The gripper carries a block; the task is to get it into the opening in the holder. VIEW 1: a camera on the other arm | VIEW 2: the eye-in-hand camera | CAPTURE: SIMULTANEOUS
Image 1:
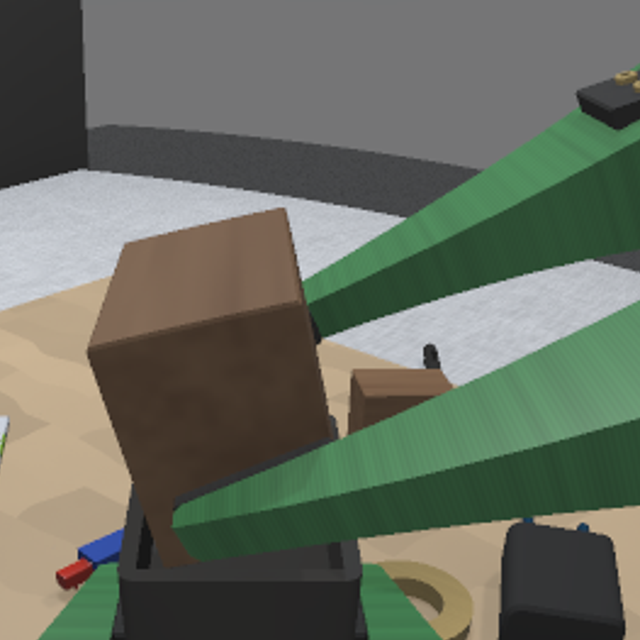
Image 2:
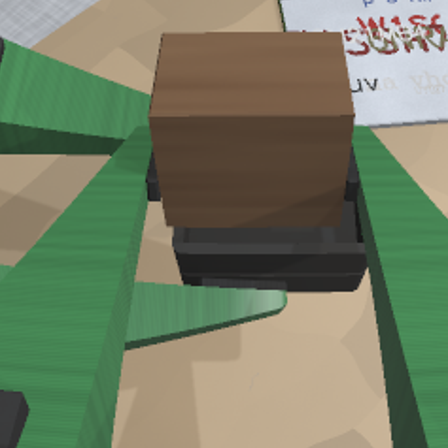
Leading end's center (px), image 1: (254, 475)
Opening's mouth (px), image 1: (239, 485)
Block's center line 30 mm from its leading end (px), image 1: (201, 280)
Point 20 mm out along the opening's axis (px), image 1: (239, 364)
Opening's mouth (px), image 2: (274, 186)
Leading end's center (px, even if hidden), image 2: (253, 184)
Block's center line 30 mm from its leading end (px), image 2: (251, 77)
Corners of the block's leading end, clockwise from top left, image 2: (177, 146), (329, 145), (337, 226), (168, 226)
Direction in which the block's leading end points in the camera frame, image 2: [0.02, 0.73, 0.68]
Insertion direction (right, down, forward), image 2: [0.01, 0.56, 0.83]
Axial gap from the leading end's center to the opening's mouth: 5 mm
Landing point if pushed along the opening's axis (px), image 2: (253, 194)
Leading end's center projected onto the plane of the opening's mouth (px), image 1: (254, 503)

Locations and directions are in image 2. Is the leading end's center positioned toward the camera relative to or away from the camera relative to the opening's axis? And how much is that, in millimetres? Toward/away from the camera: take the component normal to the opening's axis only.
Toward, 2 mm

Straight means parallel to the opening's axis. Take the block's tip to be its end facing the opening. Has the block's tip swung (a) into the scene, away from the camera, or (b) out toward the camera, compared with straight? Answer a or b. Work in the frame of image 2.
b
